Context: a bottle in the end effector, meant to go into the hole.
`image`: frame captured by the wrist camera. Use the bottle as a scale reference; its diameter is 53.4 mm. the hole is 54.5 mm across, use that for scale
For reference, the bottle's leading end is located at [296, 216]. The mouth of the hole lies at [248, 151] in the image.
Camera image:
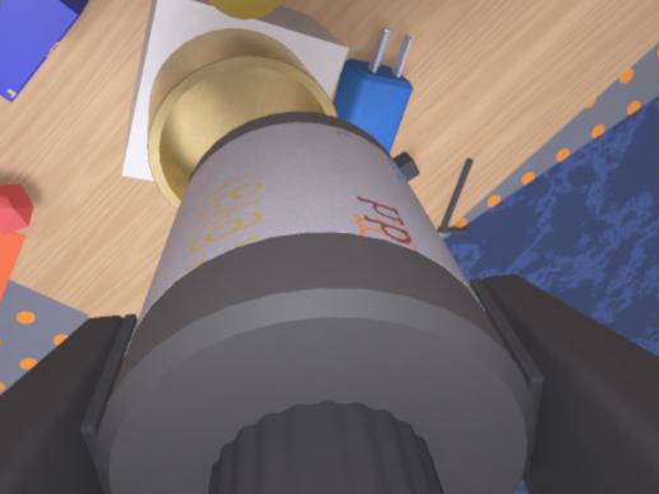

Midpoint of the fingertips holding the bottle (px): [308, 337]
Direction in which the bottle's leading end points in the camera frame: [-0.06, -0.42, 0.91]
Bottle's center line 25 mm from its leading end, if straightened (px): [325, 285]
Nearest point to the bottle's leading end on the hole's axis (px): [277, 234]
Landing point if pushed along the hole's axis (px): [262, 138]
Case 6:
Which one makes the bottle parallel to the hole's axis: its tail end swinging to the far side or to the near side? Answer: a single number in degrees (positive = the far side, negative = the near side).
+8.7
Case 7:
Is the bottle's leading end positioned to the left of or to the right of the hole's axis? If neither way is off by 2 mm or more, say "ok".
Right
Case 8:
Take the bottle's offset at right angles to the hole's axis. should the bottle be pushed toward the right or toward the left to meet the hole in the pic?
toward the left
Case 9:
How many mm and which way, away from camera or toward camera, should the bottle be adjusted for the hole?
3 mm away from the camera.
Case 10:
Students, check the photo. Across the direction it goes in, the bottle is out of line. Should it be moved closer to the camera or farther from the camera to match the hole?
Farther
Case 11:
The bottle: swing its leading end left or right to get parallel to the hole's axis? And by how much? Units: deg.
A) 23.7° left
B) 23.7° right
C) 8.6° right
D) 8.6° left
D
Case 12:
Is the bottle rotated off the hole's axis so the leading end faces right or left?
Right
